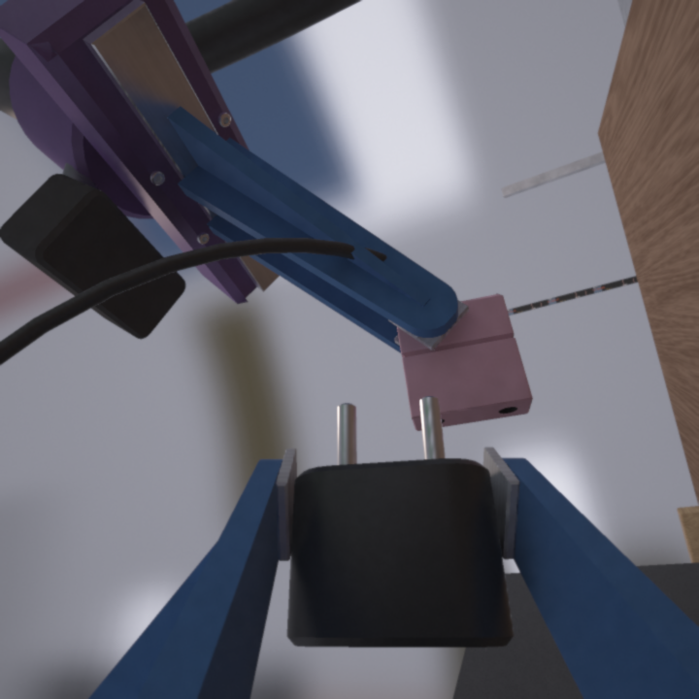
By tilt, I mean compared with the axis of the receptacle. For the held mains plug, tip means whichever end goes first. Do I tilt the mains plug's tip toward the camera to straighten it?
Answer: Yes.

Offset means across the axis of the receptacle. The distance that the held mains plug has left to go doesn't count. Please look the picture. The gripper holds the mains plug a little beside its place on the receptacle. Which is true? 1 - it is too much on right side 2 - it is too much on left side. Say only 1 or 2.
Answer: 2

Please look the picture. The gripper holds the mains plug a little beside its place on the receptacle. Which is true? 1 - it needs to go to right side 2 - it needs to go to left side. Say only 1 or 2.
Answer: 1

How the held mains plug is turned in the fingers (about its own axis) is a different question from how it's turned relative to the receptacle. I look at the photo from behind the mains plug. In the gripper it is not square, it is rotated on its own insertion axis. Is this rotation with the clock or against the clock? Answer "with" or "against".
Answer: against

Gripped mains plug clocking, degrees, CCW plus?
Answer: +12°

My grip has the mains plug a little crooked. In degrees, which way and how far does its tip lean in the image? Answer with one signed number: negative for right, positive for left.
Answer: -5°

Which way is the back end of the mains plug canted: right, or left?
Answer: It's canted left.

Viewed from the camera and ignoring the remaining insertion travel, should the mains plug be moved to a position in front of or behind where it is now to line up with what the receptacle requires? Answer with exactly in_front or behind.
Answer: behind

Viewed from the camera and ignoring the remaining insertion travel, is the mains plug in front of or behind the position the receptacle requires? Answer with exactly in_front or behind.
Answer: in_front
